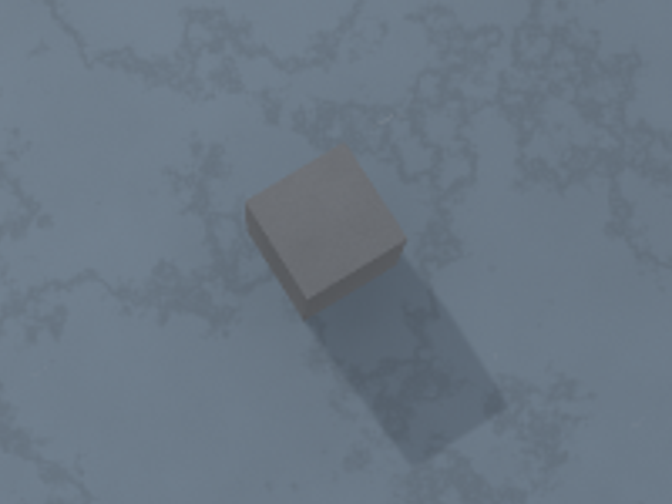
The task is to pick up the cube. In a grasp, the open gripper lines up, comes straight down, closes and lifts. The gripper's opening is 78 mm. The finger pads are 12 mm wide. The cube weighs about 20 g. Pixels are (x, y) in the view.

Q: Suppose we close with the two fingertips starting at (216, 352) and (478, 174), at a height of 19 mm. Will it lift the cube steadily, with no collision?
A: Yes
